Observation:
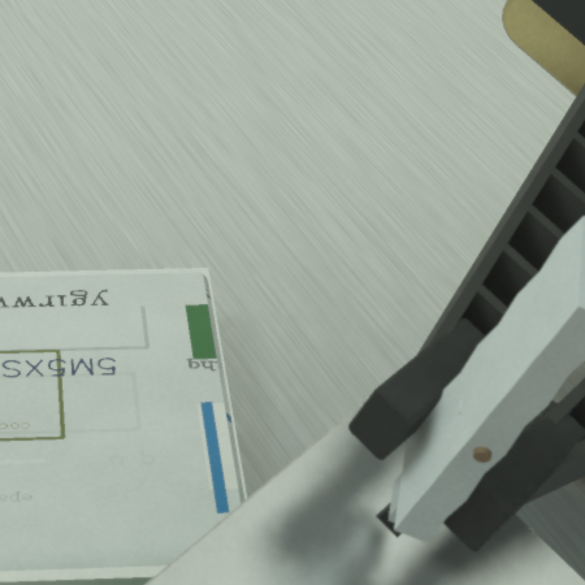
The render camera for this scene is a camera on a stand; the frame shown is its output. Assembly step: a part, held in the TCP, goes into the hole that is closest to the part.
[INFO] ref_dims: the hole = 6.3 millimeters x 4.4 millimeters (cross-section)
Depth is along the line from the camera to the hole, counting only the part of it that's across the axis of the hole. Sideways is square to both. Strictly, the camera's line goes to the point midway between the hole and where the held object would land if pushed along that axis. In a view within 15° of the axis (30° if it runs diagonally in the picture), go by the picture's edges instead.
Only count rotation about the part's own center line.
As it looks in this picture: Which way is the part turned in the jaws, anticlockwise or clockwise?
Anticlockwise
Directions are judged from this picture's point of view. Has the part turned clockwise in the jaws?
No
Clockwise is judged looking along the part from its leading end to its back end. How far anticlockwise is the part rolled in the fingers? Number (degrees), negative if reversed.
-30.8
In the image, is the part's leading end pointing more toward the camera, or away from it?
Away
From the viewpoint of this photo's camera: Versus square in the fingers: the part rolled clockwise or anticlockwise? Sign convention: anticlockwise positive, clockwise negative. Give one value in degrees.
+30.8
